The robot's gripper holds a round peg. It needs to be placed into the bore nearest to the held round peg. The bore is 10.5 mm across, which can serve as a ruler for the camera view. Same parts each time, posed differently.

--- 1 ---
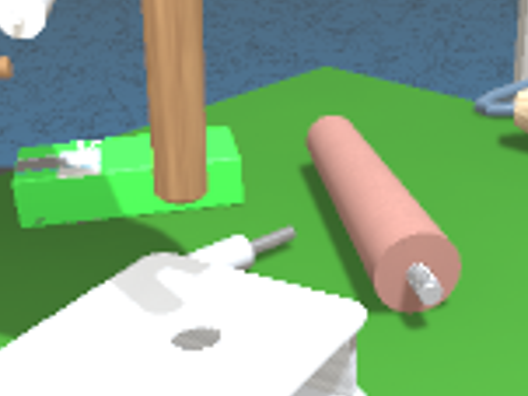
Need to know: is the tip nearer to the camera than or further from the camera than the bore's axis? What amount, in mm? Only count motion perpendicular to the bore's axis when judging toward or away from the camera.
2.6 mm further
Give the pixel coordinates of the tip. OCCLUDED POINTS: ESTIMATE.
[181, 194]
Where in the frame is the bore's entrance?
[195, 335]
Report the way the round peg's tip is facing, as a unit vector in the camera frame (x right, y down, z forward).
[-0.01, 0.83, 0.56]
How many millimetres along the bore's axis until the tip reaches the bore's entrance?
29.4 mm

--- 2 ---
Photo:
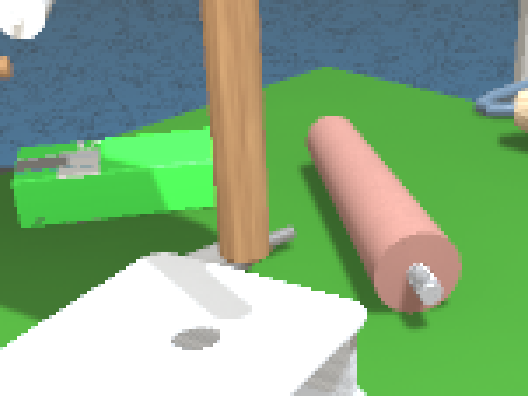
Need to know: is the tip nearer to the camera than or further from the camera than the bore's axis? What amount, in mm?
2.7 mm further
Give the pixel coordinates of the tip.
[245, 256]
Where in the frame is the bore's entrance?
[195, 335]
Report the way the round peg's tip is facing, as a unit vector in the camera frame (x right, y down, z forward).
[0.04, 0.87, 0.49]
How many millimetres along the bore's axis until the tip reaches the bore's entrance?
15.4 mm

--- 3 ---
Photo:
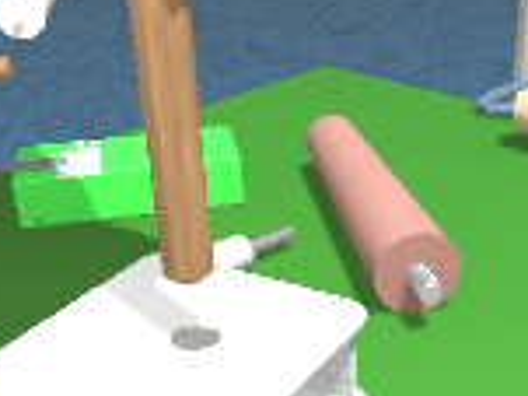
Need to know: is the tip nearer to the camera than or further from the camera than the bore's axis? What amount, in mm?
0.0 mm
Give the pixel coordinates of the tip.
[189, 273]
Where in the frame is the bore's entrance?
[195, 335]
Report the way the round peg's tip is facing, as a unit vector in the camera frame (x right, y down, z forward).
[0.05, 0.85, 0.52]
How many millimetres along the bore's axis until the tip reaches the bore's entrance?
14.1 mm

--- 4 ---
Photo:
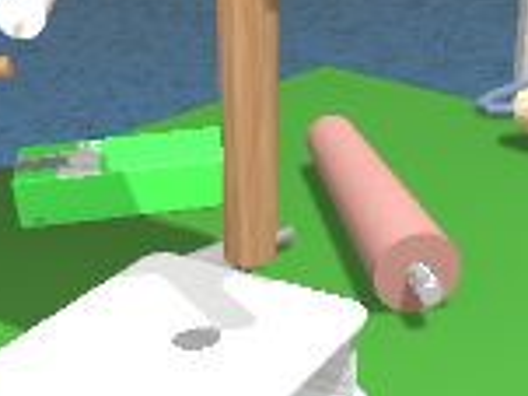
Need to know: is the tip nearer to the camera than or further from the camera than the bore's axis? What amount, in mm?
1.9 mm nearer
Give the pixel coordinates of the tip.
[250, 259]
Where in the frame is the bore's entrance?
[195, 335]
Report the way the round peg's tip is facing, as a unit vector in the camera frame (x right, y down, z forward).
[0.00, 0.85, 0.52]
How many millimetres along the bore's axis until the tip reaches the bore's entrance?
16.8 mm

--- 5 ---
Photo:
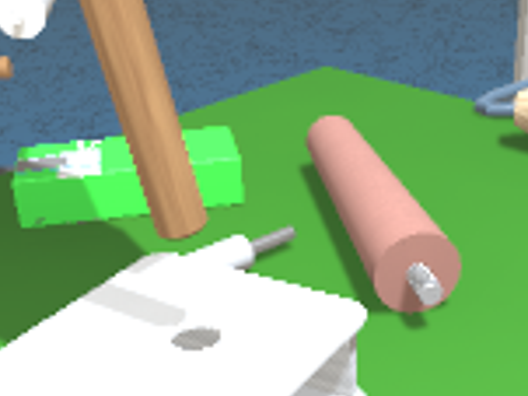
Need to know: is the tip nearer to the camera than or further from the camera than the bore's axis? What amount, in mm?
0.2 mm nearer
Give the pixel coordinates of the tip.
[183, 229]
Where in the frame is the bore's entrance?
[195, 335]
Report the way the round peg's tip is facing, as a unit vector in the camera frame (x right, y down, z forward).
[0.22, 0.82, 0.53]
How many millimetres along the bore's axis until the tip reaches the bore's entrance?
23.5 mm

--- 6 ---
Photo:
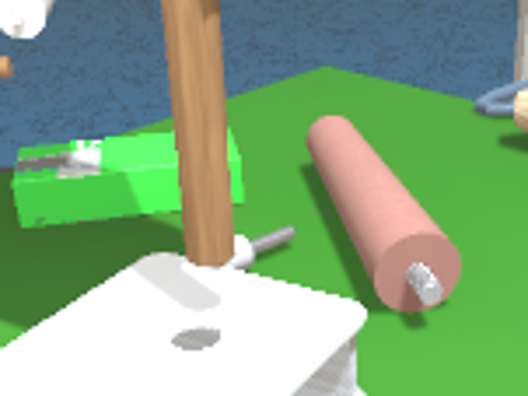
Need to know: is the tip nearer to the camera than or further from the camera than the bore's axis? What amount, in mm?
8.7 mm further
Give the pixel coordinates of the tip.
[210, 259]
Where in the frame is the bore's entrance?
[195, 335]
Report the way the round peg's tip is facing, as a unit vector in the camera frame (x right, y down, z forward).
[0.03, 0.85, 0.53]
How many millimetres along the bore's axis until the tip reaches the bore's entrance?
12.3 mm

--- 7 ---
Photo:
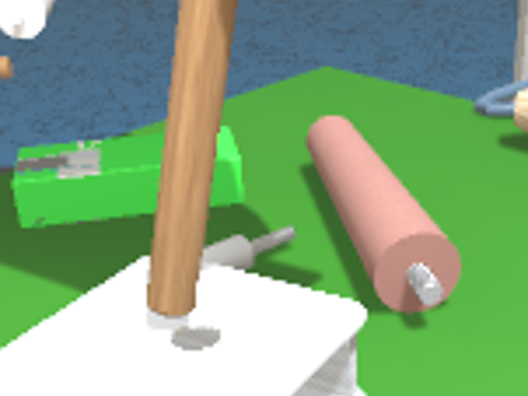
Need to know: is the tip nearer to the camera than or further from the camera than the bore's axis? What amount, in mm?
5.0 mm further
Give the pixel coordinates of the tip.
[169, 308]
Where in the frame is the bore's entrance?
[195, 335]
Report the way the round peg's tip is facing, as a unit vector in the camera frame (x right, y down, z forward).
[-0.16, 0.89, 0.42]
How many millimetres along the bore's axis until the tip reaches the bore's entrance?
4.0 mm

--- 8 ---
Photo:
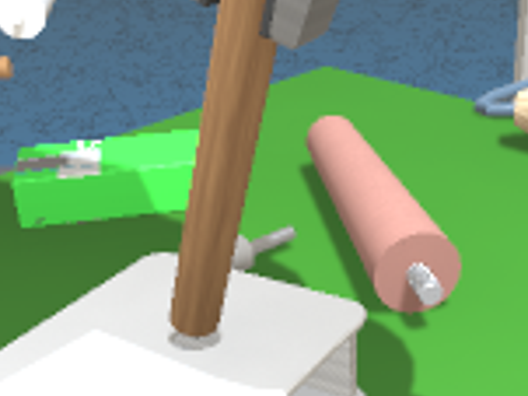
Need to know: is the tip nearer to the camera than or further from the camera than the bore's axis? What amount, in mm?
0.1 mm nearer
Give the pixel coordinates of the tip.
[193, 323]
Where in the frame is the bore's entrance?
[195, 335]
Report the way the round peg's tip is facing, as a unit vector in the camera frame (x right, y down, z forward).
[-0.19, 0.73, 0.66]
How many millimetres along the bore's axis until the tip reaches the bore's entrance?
2.9 mm
